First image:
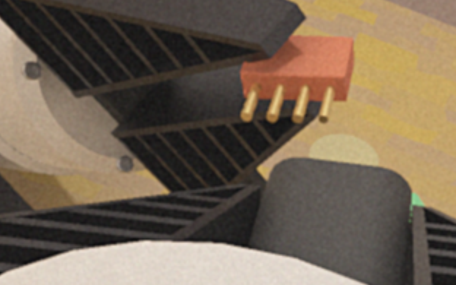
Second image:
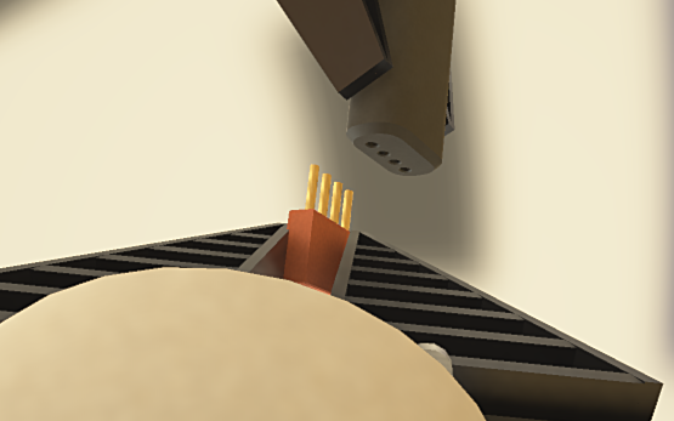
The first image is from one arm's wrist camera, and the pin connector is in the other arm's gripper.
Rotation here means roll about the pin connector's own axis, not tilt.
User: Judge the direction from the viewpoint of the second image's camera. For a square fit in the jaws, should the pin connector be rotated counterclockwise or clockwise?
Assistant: clockwise
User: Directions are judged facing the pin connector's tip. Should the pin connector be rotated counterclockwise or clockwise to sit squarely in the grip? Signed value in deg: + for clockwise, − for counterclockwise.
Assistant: -28
